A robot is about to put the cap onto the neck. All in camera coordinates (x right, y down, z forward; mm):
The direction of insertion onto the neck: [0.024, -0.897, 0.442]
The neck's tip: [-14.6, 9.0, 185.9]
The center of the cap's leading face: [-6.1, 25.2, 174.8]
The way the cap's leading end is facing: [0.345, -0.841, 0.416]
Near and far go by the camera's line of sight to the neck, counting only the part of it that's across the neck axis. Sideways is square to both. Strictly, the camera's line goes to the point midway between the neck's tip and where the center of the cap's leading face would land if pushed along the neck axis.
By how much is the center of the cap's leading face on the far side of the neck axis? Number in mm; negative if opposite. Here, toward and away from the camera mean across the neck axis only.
-3.4
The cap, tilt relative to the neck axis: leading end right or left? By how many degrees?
Right, 19°
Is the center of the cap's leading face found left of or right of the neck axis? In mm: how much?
Right, 8.7 mm
